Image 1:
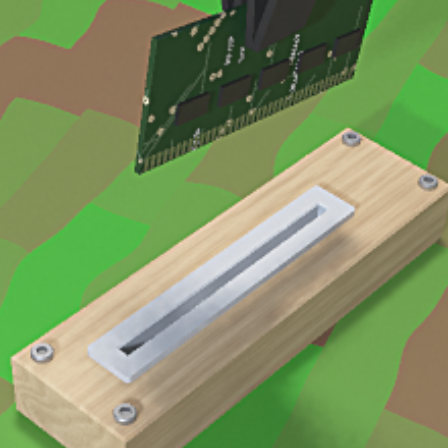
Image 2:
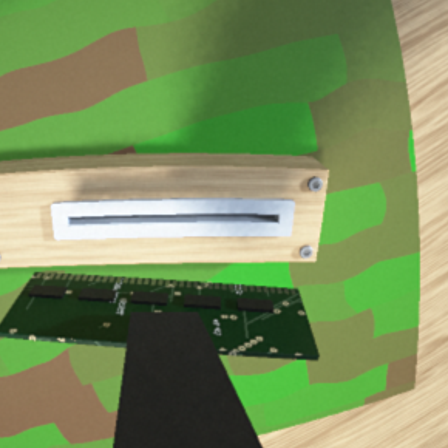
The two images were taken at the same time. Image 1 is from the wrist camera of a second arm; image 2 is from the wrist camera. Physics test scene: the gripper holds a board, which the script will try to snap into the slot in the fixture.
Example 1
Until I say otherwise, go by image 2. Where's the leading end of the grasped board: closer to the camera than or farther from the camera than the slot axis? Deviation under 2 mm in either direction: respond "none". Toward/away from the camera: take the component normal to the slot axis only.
none
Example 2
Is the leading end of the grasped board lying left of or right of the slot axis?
left
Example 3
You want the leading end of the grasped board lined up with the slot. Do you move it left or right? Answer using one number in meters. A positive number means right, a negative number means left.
+0.006
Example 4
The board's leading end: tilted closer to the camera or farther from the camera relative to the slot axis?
farther
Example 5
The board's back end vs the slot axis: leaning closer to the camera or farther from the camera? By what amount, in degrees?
closer, 3°
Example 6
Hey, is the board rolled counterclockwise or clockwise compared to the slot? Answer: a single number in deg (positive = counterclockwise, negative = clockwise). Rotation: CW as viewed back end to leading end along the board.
-1
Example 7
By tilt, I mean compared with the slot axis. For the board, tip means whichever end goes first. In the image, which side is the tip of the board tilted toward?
Right
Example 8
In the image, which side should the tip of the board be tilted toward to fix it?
Left
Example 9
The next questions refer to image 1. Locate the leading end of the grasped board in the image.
(252, 121)
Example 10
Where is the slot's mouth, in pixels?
(229, 273)
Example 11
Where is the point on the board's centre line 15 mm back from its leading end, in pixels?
(263, 65)
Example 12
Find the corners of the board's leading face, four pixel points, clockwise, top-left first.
(139, 169), (344, 77), (348, 80), (144, 173)
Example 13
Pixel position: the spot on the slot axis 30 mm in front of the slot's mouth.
(236, 183)
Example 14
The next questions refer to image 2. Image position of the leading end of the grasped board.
(164, 281)
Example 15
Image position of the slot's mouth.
(174, 218)
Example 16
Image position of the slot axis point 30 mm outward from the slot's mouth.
(181, 254)
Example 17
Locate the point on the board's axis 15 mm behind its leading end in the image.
(159, 308)
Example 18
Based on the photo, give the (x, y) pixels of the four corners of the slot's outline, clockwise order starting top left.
(68, 217), (278, 215), (277, 222), (68, 225)
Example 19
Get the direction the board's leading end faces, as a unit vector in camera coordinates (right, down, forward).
[0.13, -0.51, 0.85]
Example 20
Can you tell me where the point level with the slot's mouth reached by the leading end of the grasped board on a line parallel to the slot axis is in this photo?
(158, 222)
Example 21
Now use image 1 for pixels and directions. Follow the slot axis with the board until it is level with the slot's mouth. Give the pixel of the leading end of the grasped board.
(240, 260)
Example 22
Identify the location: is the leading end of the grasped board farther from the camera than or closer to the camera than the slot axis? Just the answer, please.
farther
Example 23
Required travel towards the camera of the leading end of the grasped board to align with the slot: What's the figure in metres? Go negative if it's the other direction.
+0.006
